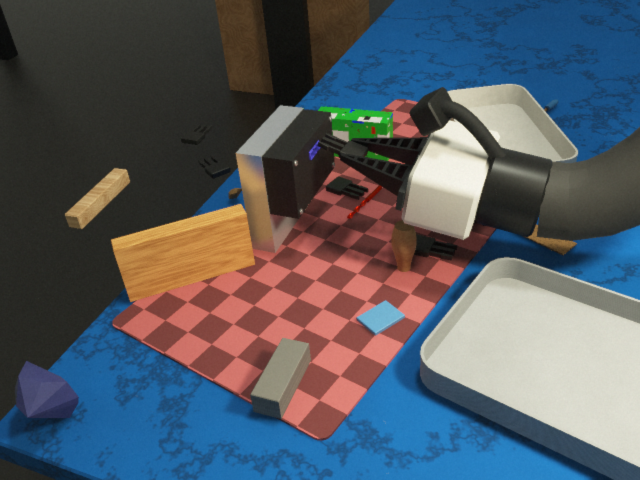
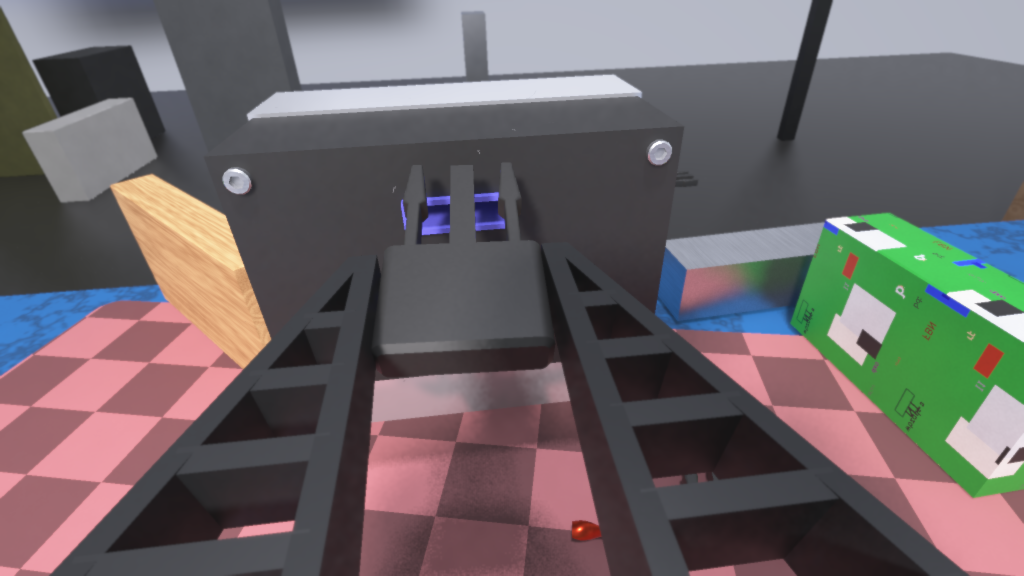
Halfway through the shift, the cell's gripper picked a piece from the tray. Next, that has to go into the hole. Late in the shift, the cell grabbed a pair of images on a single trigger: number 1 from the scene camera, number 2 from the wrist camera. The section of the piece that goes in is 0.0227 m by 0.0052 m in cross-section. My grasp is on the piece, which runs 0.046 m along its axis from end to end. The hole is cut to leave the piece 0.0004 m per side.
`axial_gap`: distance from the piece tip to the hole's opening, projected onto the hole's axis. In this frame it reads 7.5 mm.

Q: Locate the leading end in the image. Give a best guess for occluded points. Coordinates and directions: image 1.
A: (321,139)

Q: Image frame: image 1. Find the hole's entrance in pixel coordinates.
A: (315,150)

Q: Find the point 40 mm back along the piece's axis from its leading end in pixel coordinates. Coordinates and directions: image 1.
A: (358,154)

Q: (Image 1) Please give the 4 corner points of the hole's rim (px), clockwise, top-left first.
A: (319,142), (319,147), (311,158), (310,153)

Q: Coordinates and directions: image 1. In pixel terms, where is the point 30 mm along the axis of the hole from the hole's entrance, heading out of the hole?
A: (343,153)

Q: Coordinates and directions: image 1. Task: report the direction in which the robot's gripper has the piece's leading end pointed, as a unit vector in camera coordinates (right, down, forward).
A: [-0.90, -0.40, 0.19]

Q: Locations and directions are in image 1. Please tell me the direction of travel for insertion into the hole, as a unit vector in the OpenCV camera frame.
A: [-0.93, -0.16, 0.33]

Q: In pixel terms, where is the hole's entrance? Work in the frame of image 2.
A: (459,215)

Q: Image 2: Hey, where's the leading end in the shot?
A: (462,174)

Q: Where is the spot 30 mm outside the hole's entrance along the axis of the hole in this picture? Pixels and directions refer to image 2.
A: (464,282)

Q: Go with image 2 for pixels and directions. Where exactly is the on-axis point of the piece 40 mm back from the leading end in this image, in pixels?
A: (464,327)

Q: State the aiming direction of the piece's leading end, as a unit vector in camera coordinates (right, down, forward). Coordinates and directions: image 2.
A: [-0.07, -0.75, 0.66]

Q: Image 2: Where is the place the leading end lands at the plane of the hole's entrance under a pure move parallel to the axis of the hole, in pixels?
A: (461,162)

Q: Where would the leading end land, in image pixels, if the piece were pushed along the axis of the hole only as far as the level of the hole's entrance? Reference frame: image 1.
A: (315,138)

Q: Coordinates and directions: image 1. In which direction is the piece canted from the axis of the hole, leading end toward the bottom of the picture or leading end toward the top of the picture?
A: up

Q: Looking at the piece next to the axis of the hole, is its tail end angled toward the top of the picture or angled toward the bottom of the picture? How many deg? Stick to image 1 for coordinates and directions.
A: down, 15°

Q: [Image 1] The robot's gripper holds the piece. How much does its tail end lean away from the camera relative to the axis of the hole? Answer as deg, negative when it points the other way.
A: 6

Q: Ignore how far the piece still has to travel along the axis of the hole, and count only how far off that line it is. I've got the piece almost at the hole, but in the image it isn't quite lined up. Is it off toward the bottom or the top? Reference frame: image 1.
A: top

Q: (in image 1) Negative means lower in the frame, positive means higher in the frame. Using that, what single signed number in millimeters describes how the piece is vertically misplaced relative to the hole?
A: +11.6 mm

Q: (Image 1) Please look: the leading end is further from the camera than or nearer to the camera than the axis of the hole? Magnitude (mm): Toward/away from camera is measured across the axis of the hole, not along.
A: nearer, 5.1 mm

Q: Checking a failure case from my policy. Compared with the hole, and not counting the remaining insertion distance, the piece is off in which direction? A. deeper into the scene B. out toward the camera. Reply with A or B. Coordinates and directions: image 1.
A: B

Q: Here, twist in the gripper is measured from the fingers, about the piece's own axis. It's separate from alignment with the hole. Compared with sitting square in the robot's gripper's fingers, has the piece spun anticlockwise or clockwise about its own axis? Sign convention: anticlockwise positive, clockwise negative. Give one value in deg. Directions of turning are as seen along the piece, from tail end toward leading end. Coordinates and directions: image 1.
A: 0
